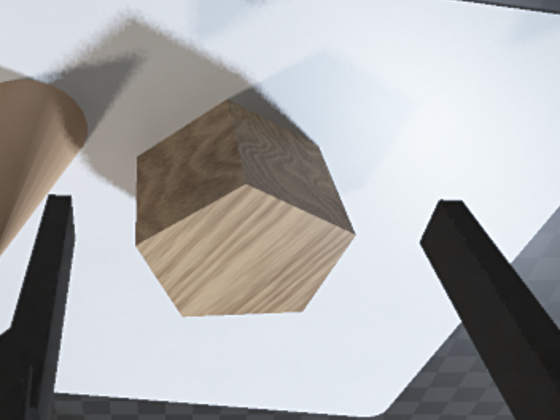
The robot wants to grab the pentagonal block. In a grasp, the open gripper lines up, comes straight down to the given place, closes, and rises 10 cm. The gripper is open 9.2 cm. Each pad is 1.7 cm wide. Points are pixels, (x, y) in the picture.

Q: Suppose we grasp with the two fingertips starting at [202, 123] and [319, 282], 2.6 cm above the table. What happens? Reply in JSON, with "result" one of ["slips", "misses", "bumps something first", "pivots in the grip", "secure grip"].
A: {"result": "secure grip"}
